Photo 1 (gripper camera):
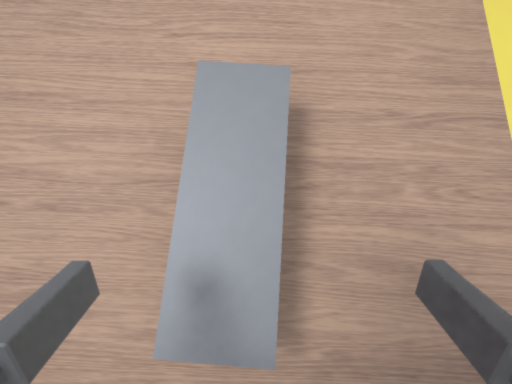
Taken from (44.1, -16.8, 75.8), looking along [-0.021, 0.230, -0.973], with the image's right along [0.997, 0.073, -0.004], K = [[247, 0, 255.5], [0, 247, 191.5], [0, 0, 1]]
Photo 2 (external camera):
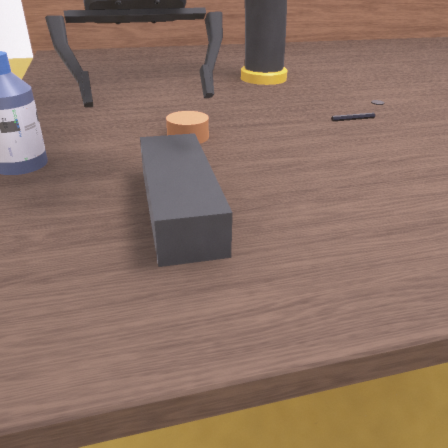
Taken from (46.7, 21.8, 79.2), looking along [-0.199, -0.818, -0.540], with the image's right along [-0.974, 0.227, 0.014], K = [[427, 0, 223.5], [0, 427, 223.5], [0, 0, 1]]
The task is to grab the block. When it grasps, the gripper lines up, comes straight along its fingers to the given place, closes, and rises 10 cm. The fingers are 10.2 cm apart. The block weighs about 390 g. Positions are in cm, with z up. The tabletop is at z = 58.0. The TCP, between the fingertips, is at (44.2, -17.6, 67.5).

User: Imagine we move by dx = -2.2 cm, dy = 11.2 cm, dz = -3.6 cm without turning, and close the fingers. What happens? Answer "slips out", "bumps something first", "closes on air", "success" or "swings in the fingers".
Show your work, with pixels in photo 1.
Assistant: Open fingertips: (141, 60) and (322, 59)
Their height above the table: 5.9 cm
Way in: clear.
Between the pads: nothing. They close 1.6 cm short of it.
Answer: closes on air
